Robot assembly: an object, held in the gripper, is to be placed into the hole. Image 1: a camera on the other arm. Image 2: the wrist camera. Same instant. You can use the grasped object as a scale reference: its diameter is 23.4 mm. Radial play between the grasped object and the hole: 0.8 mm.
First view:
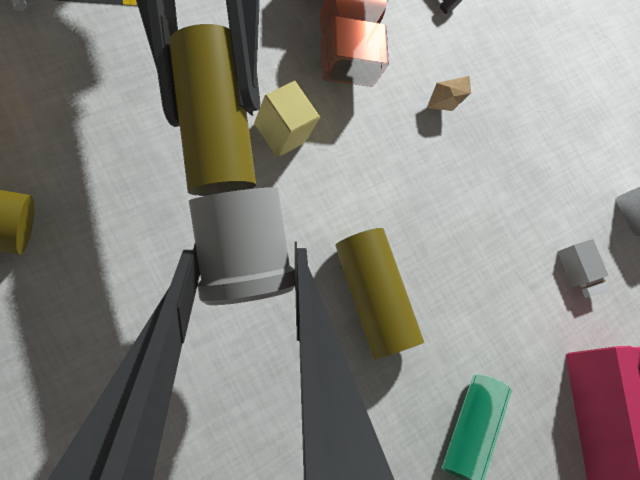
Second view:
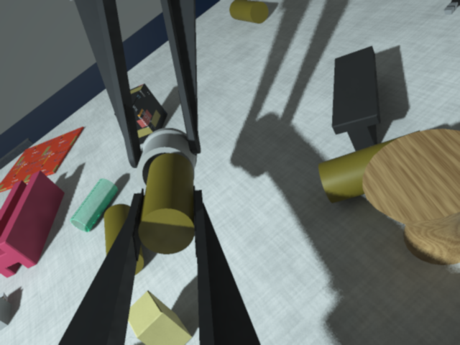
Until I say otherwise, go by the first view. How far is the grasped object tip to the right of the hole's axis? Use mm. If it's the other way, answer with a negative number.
-4
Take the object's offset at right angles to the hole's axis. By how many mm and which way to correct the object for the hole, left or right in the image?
4 mm right
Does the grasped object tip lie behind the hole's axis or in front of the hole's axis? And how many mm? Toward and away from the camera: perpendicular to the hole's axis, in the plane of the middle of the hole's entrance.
1 mm in front
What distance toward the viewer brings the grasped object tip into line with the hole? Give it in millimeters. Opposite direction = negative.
-1
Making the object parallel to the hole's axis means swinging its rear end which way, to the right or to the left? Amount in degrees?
2° left
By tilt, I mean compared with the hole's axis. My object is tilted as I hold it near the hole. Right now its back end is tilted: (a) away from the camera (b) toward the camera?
a
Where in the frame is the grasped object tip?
(222, 188)
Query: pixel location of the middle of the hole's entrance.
(233, 194)
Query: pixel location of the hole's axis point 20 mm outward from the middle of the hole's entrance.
(224, 137)
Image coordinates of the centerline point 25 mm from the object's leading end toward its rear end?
(213, 118)
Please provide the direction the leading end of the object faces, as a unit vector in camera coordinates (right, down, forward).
[0.14, 0.99, -0.09]
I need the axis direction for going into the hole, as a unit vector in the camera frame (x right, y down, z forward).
[0.15, 0.99, 0.03]
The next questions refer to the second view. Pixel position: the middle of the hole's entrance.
(165, 174)
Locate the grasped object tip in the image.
(171, 172)
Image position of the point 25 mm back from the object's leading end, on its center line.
(169, 197)
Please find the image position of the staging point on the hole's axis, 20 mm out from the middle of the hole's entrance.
(163, 189)
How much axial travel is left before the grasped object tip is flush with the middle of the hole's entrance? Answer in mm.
2 mm
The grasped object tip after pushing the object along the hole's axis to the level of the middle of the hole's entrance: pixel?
(171, 171)
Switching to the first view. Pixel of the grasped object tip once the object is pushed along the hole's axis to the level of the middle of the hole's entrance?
(223, 195)
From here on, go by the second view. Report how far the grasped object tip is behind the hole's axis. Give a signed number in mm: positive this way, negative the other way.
-2
